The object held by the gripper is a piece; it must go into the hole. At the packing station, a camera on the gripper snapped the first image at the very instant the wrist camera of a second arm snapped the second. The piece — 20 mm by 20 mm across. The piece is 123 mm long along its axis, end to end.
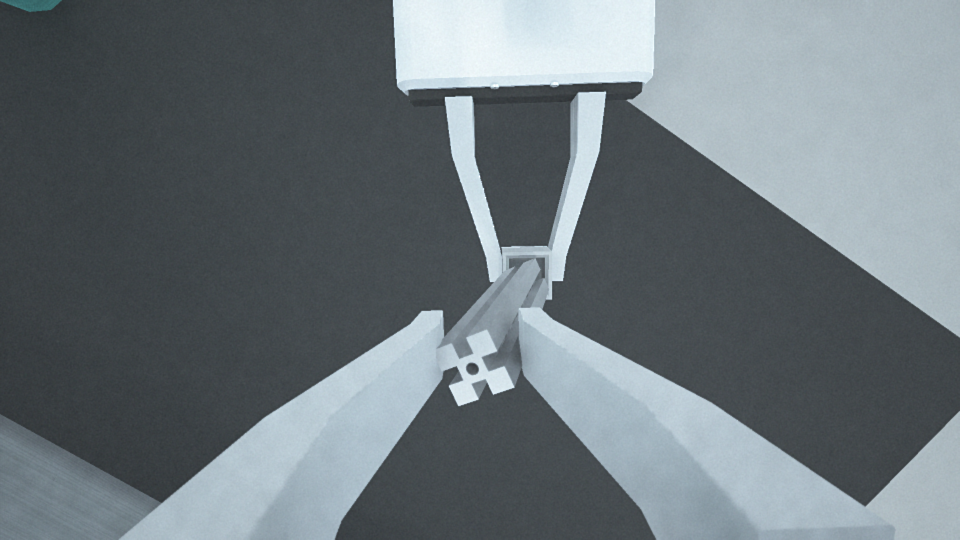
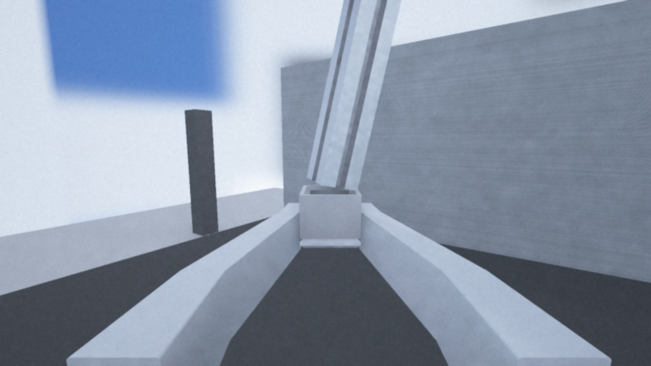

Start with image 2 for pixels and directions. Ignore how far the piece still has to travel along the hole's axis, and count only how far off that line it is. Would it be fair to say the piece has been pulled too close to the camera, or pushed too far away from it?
pushed
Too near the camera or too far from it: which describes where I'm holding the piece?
Too far from it.
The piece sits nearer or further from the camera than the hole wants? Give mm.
Further, 1.8 mm.
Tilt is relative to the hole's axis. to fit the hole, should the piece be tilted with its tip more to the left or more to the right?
right
